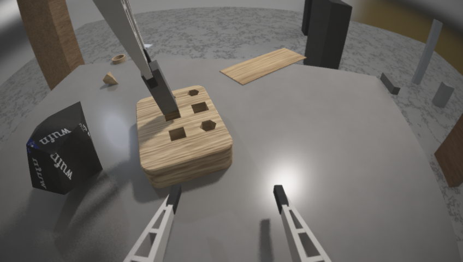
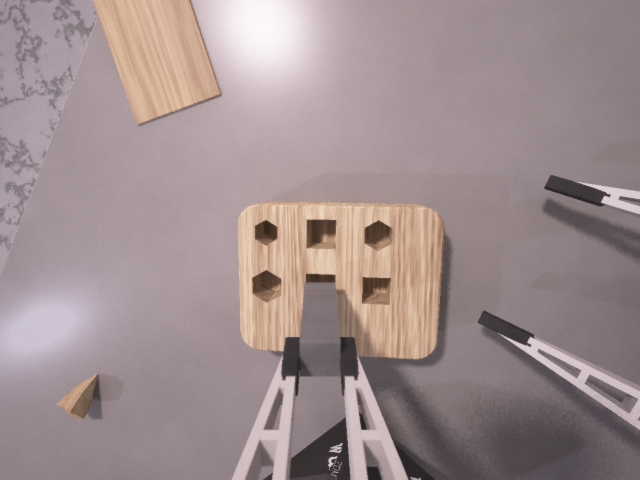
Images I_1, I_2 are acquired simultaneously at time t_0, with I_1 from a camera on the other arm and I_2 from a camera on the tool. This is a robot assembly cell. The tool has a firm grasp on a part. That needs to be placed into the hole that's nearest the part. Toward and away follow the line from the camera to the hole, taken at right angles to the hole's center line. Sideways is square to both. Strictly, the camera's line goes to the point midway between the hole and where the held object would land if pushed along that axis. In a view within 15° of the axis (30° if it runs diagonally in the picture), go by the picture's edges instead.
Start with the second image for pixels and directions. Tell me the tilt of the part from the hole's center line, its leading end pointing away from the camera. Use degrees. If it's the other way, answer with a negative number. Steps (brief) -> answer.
If it were straight, the part would be seen about 19° from end-on
It's seen about 29° from end-on
Its back end leans 29 - 19 = 10° farther from the camera, so its leading end points closer to the camera
Answer: -10
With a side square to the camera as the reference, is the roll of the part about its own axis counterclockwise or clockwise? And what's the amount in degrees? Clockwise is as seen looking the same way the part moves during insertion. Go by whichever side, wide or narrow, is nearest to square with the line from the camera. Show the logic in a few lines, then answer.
Across its leading end, its midline runs from x=304, y=295 to x=335, y=295
Square to the camera, that would run from x=304, y=295 to x=335, y=295
So it's rolled about 0°
Answer: 0 degrees
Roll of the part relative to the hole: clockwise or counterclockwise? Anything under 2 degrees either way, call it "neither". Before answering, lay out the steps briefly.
Across its leading end, its midline runs from x=304, y=295 to x=335, y=295
Matched to the hole, that would run from x=304, y=295 to x=335, y=295
So it's rolled about 0°
Answer: neither
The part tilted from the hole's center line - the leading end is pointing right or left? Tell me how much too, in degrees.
left, 9 degrees
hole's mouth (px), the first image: x=172, y=114
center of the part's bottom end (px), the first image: x=169, y=106
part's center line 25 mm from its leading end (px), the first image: x=159, y=88
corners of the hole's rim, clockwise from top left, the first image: x=163, y=112, x=178, y=108, x=181, y=117, x=165, y=121
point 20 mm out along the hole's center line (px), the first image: x=168, y=98
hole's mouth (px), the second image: x=320, y=288
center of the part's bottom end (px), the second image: x=319, y=295
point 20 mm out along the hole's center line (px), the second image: x=316, y=300
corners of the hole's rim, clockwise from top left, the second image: x=306, y=273, x=335, y=275, x=335, y=303, x=305, y=302
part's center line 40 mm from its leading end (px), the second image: x=320, y=344
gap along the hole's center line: 10.8 mm
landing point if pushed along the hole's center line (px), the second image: x=322, y=289
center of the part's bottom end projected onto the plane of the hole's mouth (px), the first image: x=171, y=115
